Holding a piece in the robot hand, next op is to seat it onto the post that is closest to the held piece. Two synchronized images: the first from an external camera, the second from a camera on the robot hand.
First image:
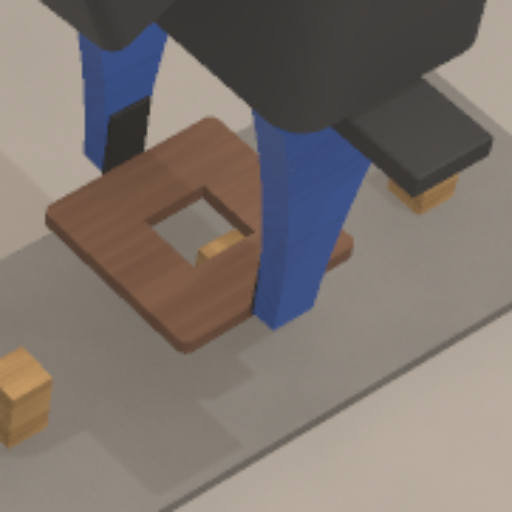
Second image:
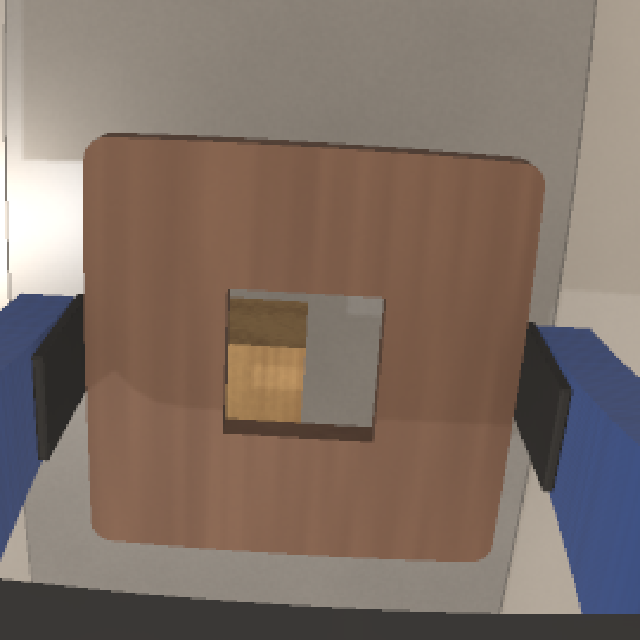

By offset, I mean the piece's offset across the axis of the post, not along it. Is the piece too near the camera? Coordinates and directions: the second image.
Yes
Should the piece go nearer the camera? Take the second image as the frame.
No
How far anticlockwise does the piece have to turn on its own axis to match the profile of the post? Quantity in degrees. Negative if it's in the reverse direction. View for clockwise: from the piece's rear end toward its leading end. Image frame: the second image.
0
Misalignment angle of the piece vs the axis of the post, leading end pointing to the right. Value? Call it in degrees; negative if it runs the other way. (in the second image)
0
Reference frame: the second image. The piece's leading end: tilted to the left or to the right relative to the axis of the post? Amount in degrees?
0°
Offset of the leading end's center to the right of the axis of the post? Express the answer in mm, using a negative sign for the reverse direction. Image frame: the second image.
5
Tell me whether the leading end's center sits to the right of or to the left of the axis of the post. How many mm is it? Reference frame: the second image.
right, 5 mm
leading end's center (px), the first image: (197,238)
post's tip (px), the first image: (232,253)
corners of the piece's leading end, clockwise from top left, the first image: (40,221), (210,126), (356,255), (183,358)
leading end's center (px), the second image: (303,354)
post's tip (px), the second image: (258,387)
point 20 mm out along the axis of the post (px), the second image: (246,463)
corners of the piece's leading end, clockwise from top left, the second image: (92,131), (539,159), (484,545), (99,522)
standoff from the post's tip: 4 mm
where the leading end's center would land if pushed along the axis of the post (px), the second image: (303,341)
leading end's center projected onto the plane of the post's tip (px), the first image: (195,251)
